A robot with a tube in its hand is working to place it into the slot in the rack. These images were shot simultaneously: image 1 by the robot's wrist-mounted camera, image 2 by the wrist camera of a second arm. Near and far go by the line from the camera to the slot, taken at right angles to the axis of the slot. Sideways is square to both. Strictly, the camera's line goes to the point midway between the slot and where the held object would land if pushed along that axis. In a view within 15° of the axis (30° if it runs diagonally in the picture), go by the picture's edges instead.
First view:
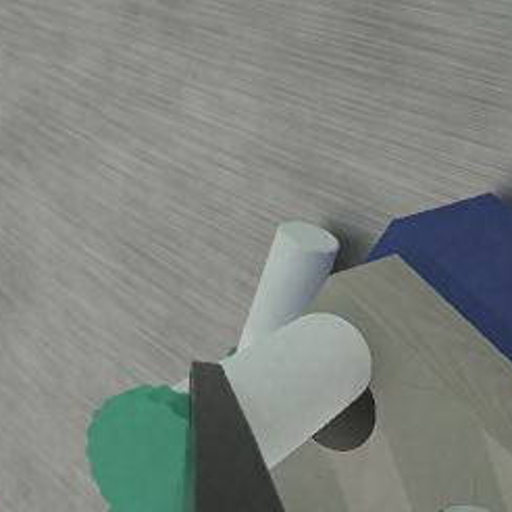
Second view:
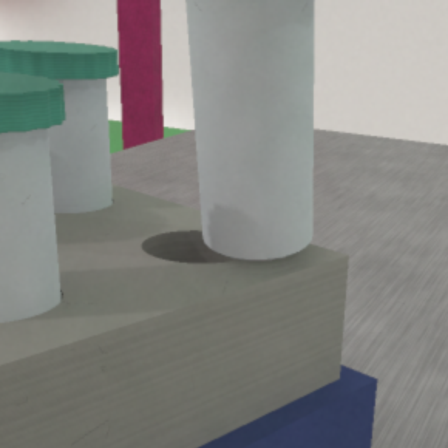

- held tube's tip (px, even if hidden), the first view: x=327, y=358
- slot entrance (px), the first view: x=333, y=405
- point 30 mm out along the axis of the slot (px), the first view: x=258, y=441
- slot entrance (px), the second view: x=198, y=246
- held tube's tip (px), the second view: x=258, y=238
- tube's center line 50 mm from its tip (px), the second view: x=251, y=18
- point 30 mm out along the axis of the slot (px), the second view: x=198, y=118
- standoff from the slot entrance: 2.9 mm
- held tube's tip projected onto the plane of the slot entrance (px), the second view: x=257, y=250
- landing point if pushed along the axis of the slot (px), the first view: x=333, y=356

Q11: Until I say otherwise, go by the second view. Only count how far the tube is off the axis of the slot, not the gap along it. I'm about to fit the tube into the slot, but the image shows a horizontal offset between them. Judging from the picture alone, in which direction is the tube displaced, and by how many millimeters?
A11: Right, 14.3 mm.

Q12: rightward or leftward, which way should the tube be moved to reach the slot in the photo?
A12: leftward

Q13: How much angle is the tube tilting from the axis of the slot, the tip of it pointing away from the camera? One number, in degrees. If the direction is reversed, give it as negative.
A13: 9

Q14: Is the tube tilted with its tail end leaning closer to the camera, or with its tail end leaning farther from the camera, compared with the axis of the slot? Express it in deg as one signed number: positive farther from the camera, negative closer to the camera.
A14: -9

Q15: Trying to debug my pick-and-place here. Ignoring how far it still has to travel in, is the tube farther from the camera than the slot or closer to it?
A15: Closer

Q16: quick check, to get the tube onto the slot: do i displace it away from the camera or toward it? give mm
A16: away from the camera, 1.9 mm

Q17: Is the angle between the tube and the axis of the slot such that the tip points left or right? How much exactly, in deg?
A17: right, 3 deg

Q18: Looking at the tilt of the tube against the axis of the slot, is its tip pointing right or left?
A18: right

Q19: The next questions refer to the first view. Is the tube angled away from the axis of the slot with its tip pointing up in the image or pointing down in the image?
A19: up

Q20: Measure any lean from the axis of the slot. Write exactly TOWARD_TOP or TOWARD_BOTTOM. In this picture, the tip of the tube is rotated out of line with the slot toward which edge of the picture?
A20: TOWARD_TOP

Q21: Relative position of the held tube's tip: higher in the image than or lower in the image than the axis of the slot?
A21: higher

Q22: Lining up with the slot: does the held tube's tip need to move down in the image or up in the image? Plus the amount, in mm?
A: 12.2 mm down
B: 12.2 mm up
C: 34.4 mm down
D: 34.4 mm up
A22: A
